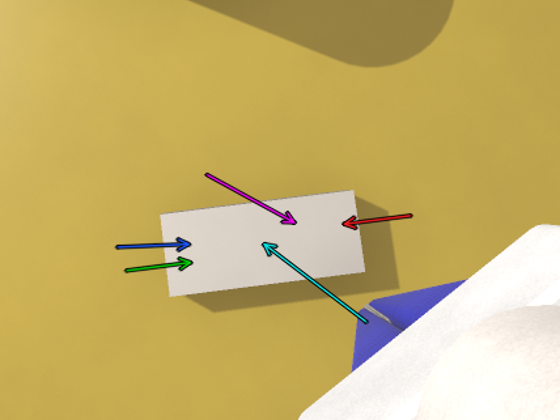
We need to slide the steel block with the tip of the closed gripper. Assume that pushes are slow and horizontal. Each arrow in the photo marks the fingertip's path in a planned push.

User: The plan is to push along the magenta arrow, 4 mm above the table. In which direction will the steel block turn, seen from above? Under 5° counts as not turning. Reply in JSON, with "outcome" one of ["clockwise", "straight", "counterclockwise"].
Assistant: {"outcome": "clockwise"}

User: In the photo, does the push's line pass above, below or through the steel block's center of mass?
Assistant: Above it

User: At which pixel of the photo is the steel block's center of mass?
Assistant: (260, 241)

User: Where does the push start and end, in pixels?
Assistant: From (206, 174) to (294, 222)
